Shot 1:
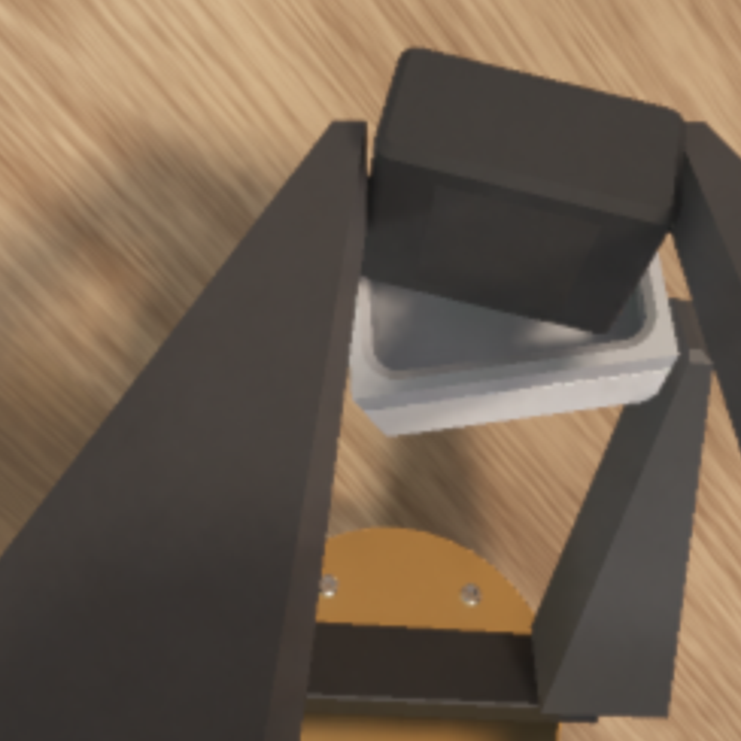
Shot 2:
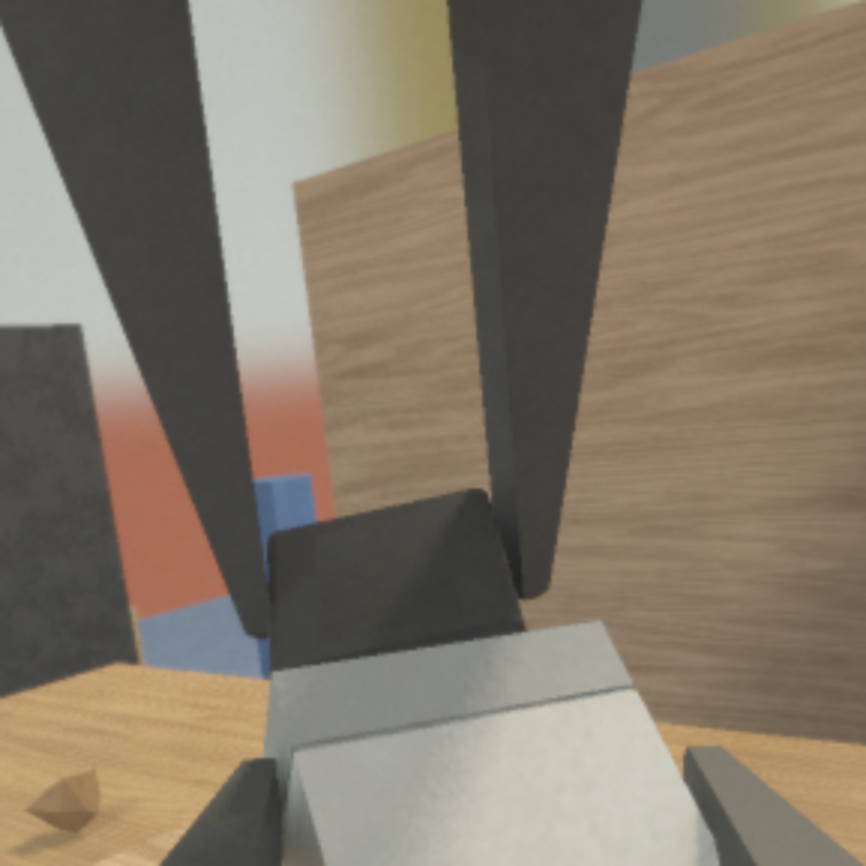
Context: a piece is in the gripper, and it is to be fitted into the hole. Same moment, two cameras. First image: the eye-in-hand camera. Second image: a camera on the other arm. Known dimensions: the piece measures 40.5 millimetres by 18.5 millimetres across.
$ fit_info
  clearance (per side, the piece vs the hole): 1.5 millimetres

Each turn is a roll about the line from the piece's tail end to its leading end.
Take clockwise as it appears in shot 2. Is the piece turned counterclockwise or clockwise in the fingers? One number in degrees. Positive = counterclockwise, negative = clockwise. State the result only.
11
